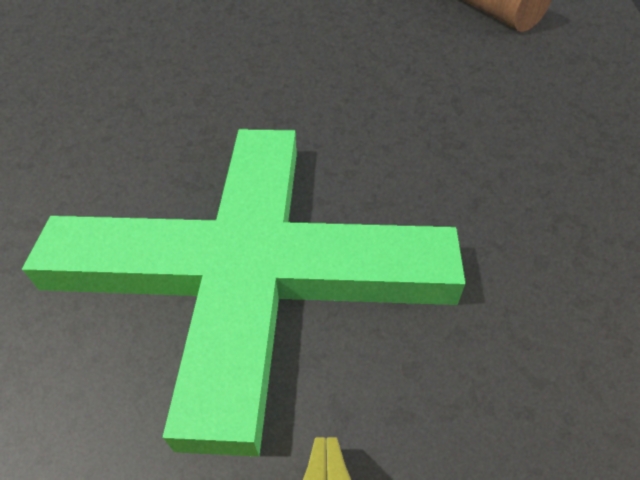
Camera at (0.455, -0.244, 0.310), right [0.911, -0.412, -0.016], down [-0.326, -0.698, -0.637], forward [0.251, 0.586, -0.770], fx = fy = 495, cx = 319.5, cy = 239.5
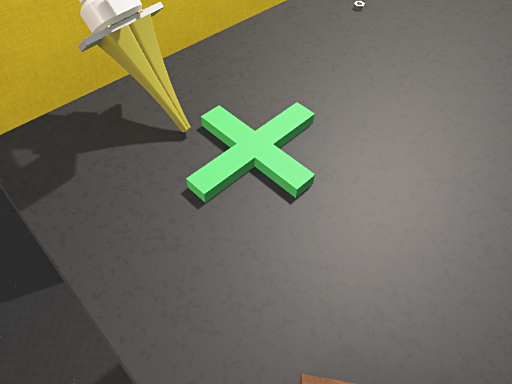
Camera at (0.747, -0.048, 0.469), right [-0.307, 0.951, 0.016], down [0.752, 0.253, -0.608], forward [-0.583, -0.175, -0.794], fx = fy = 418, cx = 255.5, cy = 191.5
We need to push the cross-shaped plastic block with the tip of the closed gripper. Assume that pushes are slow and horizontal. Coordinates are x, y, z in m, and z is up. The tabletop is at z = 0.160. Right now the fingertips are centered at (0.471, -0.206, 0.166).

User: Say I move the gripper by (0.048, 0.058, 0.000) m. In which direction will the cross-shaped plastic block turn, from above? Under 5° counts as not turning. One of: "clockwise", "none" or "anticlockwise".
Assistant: anticlockwise
